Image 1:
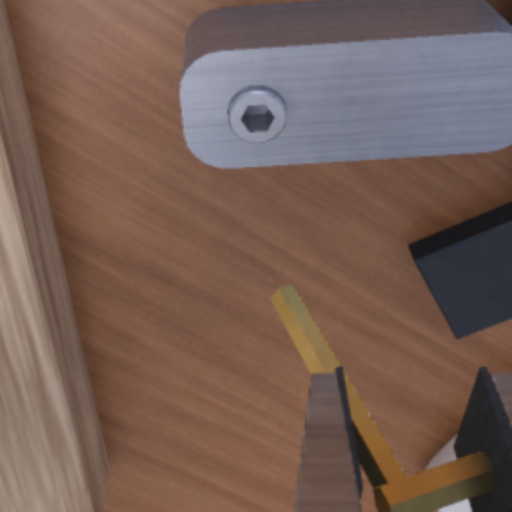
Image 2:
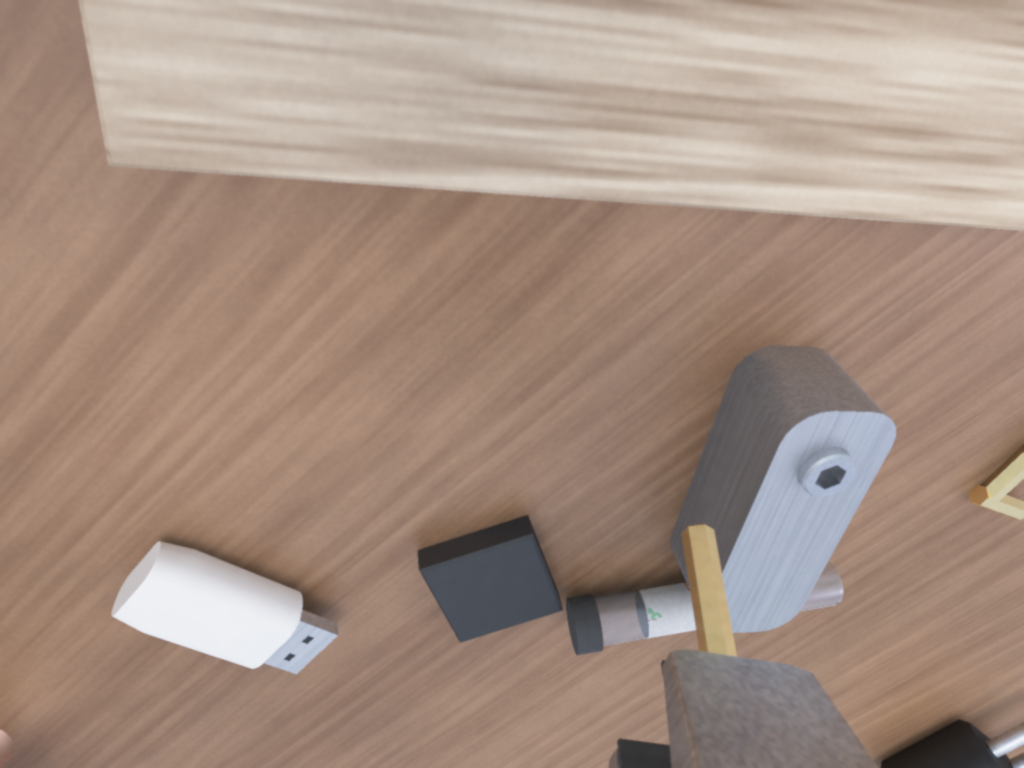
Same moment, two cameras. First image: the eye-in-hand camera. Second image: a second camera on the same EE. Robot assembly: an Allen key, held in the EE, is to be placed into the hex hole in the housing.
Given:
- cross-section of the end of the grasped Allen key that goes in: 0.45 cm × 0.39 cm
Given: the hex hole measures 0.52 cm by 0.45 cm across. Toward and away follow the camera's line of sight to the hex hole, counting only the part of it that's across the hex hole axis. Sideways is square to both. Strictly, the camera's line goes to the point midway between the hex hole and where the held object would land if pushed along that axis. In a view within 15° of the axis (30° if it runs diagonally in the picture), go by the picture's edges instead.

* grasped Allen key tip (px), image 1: (283, 294)
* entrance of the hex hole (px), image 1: (257, 118)
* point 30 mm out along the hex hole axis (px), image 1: (271, 246)
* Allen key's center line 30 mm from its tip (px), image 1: (386, 475)
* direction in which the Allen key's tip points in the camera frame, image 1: [-0.32, -0.47, 0.83]
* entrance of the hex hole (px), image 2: (830, 477)
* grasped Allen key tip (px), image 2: (697, 529)
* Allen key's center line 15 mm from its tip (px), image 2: (714, 636)
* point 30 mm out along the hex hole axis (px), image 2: (953, 639)
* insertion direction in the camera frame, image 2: [-0.16, -0.57, 0.81]
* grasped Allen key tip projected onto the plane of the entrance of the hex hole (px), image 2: (676, 487)
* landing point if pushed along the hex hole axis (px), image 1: (279, 256)

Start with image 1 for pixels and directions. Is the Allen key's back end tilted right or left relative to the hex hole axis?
right

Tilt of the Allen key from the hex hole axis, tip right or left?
left

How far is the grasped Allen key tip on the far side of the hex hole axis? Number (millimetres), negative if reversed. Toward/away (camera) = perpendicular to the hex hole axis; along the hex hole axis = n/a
+26

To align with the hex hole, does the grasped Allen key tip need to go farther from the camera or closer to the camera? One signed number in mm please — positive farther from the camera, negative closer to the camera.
-26

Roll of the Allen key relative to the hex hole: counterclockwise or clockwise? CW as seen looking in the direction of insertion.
clockwise

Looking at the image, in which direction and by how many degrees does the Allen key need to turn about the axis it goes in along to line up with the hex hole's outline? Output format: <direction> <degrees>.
counterclockwise 5

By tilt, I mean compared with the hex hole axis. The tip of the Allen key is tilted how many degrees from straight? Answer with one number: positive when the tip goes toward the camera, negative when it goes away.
+7°

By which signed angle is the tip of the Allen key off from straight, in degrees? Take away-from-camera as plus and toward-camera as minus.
-7°

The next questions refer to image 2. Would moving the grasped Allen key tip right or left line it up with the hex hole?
right

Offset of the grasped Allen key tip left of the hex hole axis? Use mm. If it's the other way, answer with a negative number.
+21
